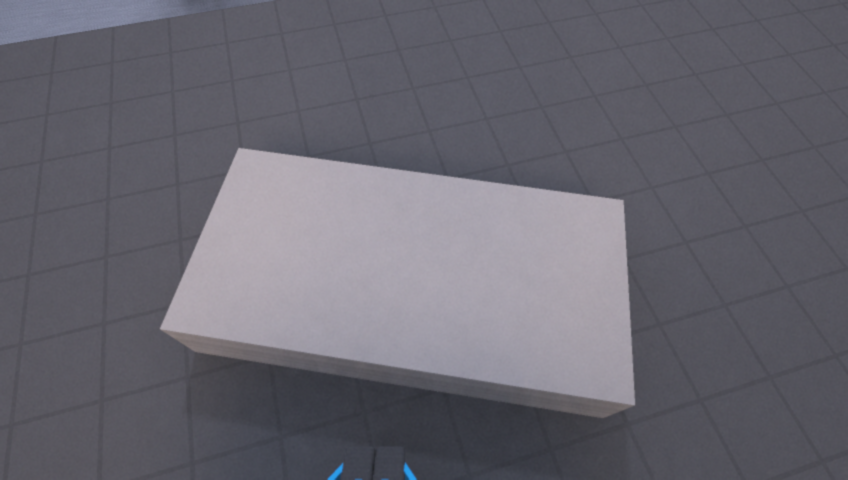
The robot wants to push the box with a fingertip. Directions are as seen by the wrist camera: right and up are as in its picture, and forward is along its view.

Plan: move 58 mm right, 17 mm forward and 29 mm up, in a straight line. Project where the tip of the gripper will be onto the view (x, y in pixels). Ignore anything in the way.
[578, 333]

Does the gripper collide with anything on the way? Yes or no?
Yes

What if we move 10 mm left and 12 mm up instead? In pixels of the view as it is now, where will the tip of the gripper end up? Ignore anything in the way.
[335, 412]

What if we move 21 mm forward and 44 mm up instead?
[383, 283]

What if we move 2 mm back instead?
[375, 466]
